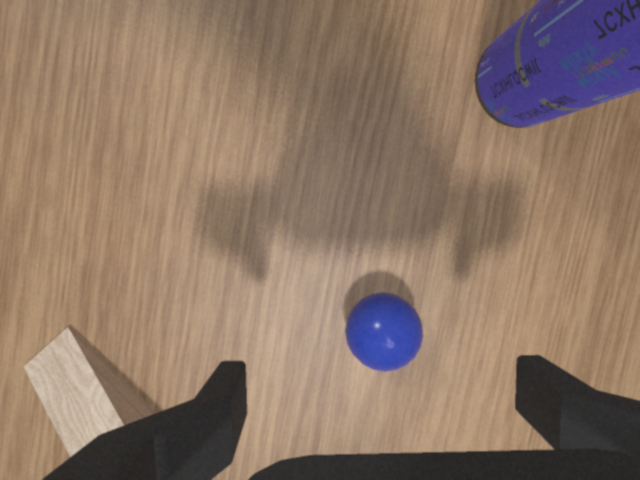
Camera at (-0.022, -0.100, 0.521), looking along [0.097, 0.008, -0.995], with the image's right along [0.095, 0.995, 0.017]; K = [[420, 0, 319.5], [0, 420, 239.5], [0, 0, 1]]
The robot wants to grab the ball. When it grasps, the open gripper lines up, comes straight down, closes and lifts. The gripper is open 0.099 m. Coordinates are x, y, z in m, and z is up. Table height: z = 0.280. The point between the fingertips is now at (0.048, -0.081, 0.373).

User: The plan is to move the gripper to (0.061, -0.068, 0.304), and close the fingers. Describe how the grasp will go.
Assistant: It's held firmly, and lifts cleanly.

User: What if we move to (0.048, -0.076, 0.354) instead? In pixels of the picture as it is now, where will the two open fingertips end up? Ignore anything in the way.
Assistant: (266, 367) and (506, 362)

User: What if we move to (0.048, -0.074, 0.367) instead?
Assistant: (268, 380) and (527, 375)

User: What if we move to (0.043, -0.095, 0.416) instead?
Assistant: (164, 448) and (540, 439)

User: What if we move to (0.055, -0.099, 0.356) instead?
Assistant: (210, 390) and (453, 385)
